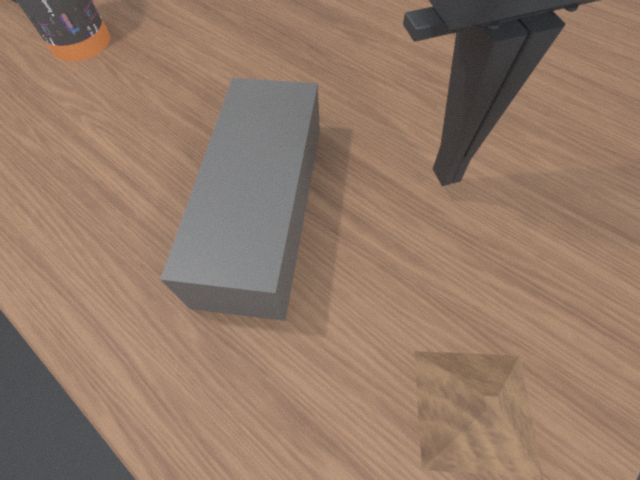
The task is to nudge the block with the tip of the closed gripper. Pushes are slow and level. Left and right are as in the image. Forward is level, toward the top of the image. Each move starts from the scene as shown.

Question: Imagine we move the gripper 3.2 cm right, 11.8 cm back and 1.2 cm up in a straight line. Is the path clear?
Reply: Yes.

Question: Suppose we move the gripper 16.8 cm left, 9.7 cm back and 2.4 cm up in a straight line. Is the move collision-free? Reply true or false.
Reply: false

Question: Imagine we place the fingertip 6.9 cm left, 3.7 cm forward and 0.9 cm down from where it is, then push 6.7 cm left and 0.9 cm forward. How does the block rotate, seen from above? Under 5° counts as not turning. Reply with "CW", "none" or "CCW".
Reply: CCW

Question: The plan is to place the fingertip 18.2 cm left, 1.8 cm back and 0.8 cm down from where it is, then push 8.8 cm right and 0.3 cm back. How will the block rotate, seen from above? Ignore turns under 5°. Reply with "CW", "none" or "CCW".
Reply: CCW

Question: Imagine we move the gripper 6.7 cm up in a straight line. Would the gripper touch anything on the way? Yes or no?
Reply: No

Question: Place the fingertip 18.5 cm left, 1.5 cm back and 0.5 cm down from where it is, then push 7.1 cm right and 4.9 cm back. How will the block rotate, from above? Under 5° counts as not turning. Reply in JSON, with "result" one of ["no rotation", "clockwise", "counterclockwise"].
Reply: {"result": "counterclockwise"}

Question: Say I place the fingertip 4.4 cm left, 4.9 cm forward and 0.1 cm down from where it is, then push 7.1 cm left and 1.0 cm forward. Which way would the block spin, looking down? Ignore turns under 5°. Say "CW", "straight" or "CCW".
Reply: CCW

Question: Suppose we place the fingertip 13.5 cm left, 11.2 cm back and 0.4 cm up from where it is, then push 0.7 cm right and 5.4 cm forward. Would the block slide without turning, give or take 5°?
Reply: Yes

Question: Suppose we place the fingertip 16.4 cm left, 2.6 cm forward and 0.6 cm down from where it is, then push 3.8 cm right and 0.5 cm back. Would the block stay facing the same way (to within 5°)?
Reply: No

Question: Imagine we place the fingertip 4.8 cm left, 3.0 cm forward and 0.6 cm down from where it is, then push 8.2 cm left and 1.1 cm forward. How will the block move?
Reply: It slides, and turns counterclockwise by about 30° (seen from above).

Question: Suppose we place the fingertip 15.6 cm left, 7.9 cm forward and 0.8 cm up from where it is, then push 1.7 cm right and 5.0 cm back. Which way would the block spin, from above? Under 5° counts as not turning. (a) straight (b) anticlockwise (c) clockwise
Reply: c

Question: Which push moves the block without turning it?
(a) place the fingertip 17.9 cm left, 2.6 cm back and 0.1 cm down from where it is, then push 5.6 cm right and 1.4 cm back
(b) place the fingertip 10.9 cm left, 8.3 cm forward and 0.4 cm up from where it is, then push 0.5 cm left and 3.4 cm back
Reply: (b)
